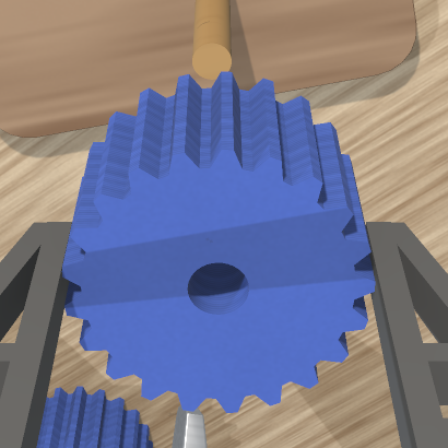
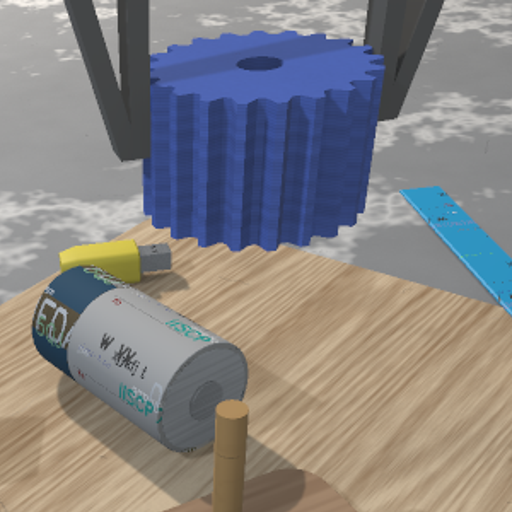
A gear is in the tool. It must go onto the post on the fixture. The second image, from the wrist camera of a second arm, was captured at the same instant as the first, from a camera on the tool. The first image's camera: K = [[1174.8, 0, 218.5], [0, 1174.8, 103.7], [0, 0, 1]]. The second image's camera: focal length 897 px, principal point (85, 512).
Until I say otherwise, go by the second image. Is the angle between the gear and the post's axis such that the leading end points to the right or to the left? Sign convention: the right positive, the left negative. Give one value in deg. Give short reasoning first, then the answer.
Leading end at (252, 202)
20 mm back along its center line: (259, 76)
If it were straight, that would be at (259, 76)
The difference has a component of 0.0 px to the right
At about 6.59 px/mm, that's 0.0 / 6.59 = 0.0 mm
Its tail end leans asin(0.0 / 20) = 0° that way
Final answer: 0

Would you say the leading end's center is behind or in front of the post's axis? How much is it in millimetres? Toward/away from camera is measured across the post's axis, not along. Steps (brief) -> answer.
The second image: leading end at (252, 202), post at (232, 409)
The first image: leading end at (218, 197), post at (211, 61)
Let g be the gap along the axis, d the offset away from the second image's camera, and s the offset to the right in the second image
s ≈ 1.6 mm
In the second image it looks 34.8 mm out along the axis: 0.81 g + 0.58 d = 34.8
In the first image it looks 18.2 mm out along the axis: 0.39 g - 0.86 d + 0.33 s = 18.2
Solving: g = 43.5 mm, d = -0.8 mm
Final answer: In front, 0.8 mm
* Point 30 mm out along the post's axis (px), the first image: (210, 142)
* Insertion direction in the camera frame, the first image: [0.00, -0.42, 0.91]
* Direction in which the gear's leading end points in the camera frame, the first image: [0.00, -0.42, 0.91]
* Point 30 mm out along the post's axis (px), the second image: (239, 272)
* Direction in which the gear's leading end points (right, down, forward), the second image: [0.07, 0.74, 0.67]
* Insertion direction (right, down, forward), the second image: [0.07, 0.74, 0.67]
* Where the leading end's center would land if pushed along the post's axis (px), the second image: (240, 411)
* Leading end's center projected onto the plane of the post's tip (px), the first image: (218, 69)

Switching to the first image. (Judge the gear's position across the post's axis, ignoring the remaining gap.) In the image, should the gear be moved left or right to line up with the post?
Left

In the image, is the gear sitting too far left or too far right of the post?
Right
